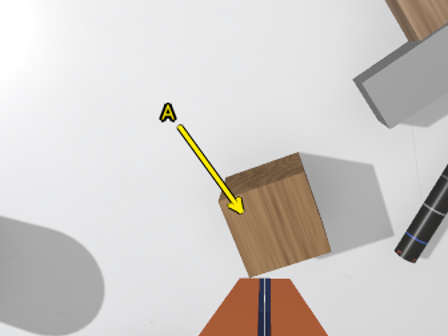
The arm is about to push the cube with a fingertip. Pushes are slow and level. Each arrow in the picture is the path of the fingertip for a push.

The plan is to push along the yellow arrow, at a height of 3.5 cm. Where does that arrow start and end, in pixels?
From (180, 127) to (240, 210)

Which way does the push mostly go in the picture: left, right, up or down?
down

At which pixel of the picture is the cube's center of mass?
(274, 212)

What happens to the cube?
It slides, and turns counterclockwise by about 25° (seen from above).
